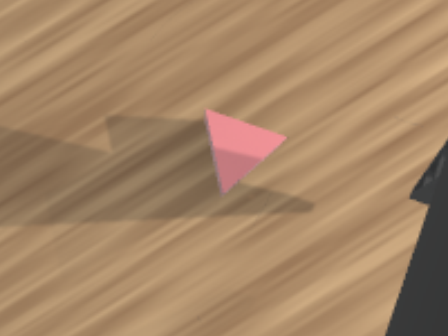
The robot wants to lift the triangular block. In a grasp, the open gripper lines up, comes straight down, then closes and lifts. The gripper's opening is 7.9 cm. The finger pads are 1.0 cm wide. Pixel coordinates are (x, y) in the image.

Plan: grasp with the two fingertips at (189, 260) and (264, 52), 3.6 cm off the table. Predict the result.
The fingers miss it, and close on air.
